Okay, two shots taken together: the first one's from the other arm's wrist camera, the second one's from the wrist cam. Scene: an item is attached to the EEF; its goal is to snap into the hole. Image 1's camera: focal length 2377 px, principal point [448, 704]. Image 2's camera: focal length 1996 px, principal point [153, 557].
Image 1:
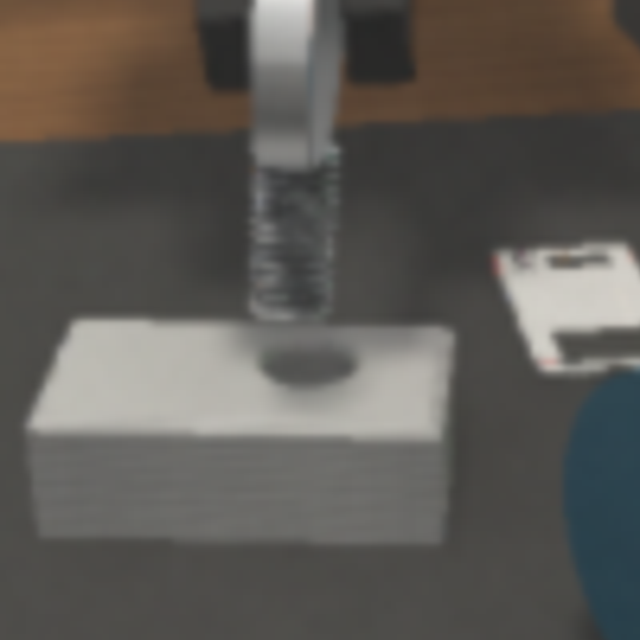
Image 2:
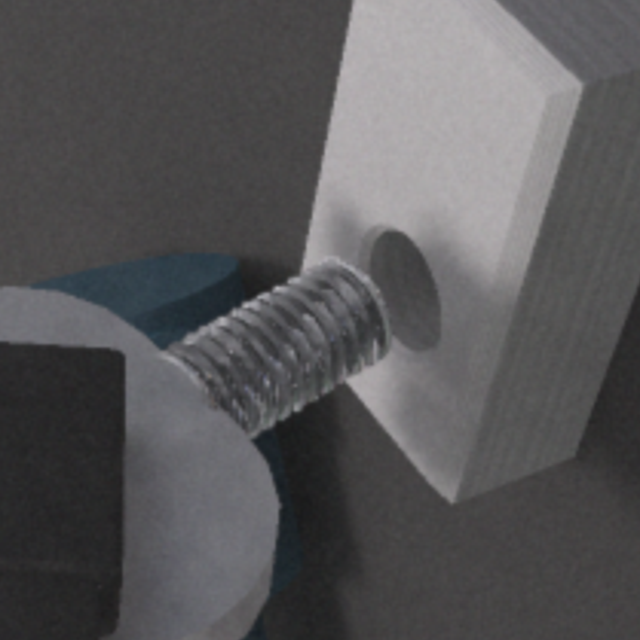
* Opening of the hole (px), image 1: [308, 362]
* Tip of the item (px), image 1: [290, 309]
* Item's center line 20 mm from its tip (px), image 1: [297, 135]
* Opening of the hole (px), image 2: [398, 294]
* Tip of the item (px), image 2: [355, 308]
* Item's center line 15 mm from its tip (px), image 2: [217, 388]
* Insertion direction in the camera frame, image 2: [0.87, -0.33, 0.36]
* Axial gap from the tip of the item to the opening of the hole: 5.9 mm
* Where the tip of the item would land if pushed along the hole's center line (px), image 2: [413, 288]
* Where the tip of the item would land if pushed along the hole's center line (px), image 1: [292, 355]
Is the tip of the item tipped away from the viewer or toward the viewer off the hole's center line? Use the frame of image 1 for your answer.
Toward
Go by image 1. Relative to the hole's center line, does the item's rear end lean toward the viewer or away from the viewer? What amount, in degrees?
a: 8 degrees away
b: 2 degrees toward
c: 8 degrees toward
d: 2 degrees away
a
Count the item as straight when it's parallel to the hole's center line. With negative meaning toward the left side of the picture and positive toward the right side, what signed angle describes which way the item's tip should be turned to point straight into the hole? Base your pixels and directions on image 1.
+5°
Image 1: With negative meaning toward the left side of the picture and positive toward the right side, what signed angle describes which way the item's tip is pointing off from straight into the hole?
-5°
